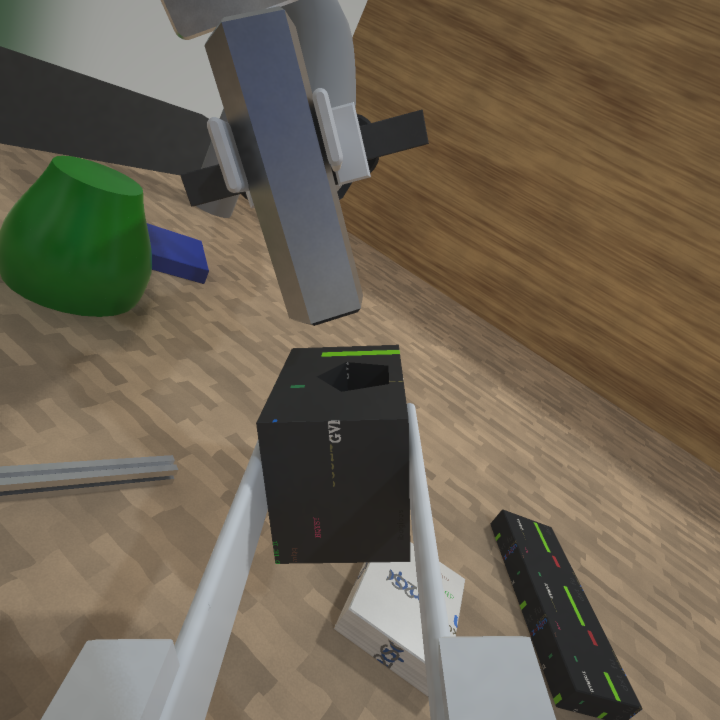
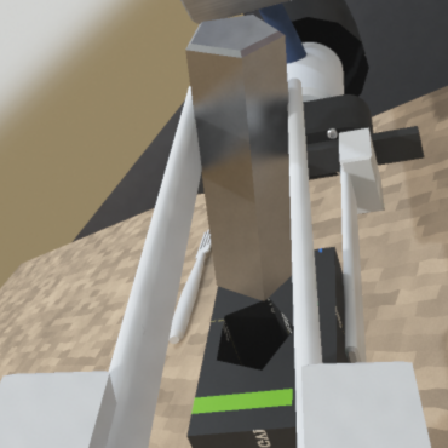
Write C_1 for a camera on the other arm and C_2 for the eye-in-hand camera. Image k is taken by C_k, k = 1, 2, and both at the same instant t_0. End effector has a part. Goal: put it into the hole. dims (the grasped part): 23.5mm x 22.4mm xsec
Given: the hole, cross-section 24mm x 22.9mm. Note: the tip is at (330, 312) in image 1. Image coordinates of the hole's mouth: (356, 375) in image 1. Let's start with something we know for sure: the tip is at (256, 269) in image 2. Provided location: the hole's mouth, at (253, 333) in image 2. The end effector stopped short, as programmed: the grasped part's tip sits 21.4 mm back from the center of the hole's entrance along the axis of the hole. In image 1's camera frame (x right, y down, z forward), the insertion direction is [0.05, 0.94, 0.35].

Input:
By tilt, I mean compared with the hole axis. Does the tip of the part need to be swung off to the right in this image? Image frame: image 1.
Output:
No.
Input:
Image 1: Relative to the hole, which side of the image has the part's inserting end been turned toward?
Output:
Right
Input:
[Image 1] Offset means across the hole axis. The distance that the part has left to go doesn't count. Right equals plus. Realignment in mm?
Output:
7 mm
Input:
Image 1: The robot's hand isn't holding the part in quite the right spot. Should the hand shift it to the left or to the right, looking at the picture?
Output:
It should shift it to the right.
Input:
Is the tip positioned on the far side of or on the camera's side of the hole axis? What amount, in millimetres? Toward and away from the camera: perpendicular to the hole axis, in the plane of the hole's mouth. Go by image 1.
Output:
Camera's side, 2 mm
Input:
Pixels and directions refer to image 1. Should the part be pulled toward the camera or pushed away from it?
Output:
pushed
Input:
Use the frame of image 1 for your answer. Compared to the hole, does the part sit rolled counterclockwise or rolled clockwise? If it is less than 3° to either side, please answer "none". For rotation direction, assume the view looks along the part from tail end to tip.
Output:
none
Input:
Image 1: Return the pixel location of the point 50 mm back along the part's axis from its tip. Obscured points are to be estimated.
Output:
(279, 132)
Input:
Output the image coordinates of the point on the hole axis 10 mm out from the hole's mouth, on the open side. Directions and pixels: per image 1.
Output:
(354, 345)
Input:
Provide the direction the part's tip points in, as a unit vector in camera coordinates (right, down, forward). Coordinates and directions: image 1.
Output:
[0.24, 0.91, 0.34]
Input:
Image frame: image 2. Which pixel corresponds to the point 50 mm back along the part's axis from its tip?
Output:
(241, 119)
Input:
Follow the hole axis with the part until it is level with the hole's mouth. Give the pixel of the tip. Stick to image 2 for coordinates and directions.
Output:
(275, 323)
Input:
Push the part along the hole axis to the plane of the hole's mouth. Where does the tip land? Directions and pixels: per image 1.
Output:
(334, 379)
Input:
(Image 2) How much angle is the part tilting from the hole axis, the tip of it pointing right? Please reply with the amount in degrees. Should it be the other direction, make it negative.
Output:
-10.5
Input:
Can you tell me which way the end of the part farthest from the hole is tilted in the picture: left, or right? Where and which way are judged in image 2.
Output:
Right
